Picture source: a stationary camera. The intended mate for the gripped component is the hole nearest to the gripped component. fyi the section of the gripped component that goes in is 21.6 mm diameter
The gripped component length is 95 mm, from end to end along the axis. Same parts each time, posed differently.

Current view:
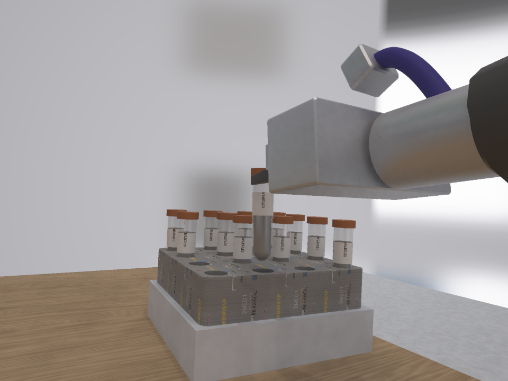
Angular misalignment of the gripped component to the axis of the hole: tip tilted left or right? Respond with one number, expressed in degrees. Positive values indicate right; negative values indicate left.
2
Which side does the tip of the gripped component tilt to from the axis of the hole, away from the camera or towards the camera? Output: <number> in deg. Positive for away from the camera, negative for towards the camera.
0
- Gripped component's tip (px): (261, 260)

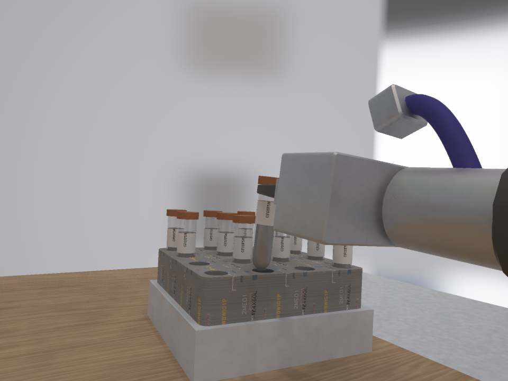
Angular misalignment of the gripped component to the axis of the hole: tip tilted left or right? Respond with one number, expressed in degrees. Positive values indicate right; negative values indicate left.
-4
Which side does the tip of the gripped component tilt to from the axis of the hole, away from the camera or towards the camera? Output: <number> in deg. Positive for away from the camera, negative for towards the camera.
1
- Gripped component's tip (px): (260, 270)

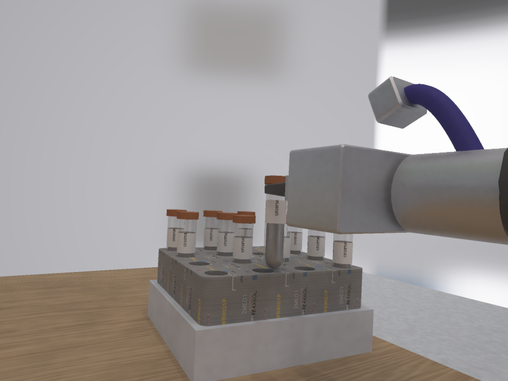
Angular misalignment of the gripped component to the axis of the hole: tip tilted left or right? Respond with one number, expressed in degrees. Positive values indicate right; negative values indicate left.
0
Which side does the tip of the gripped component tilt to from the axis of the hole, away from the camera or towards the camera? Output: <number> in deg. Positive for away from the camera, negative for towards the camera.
-2
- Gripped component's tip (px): (273, 269)

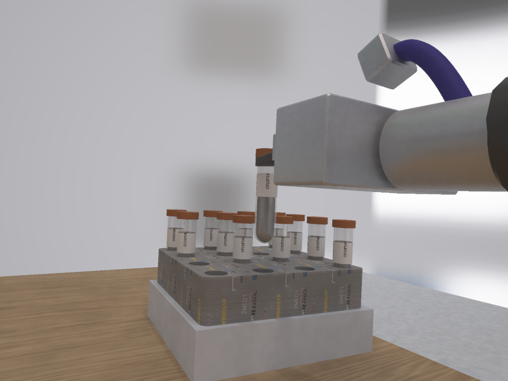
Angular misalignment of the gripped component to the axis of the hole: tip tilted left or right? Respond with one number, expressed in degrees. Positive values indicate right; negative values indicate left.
0
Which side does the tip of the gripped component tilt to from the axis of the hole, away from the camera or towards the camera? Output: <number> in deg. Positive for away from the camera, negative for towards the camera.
0
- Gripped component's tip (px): (264, 243)

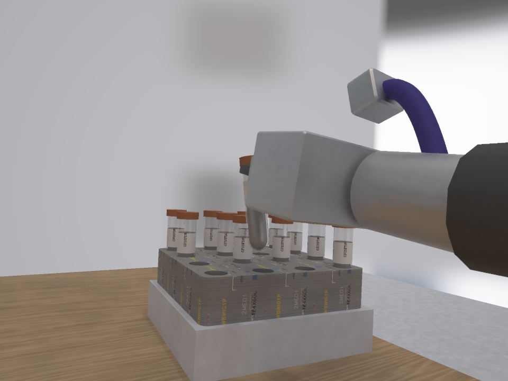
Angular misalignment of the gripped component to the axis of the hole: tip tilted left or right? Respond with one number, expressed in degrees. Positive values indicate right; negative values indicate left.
7
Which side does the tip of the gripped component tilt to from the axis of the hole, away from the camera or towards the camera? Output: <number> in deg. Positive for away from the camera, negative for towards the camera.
-3
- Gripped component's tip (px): (259, 250)

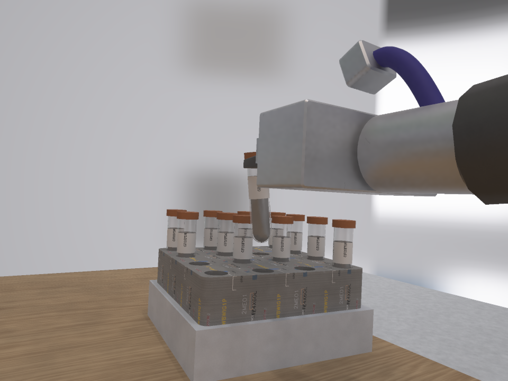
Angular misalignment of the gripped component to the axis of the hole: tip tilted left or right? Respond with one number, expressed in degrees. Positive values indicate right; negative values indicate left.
6
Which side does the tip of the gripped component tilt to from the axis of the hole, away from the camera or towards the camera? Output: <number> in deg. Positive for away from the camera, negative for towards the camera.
4
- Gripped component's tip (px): (262, 242)

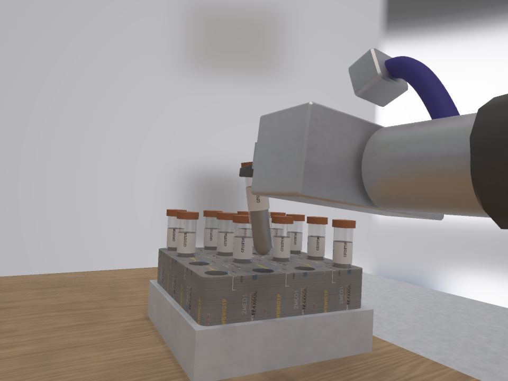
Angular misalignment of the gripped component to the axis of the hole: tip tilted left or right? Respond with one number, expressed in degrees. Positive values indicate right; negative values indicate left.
8
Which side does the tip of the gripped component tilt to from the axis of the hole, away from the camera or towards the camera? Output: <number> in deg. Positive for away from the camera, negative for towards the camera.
5
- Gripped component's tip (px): (263, 255)

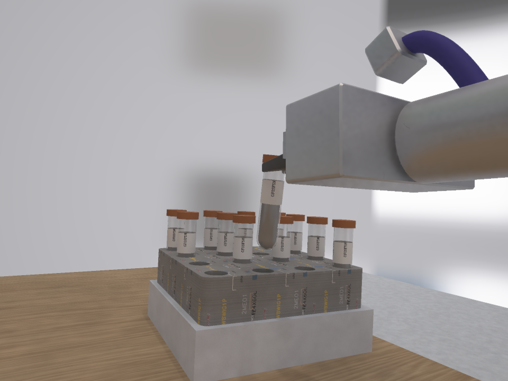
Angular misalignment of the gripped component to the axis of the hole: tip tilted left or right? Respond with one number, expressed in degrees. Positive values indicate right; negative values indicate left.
-3
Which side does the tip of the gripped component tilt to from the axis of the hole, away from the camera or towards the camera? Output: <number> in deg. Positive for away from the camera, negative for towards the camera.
5
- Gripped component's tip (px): (266, 249)
